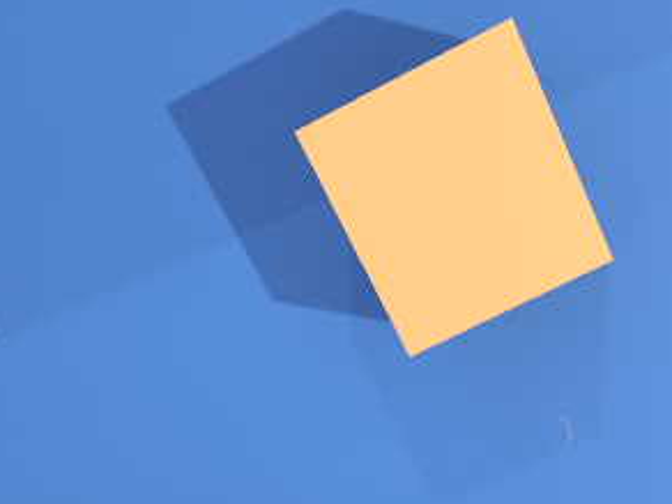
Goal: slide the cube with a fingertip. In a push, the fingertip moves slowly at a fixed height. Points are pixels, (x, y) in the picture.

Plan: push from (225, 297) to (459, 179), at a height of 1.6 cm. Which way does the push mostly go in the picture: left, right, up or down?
right

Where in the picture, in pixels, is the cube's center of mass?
(471, 198)

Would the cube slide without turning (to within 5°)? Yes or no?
No
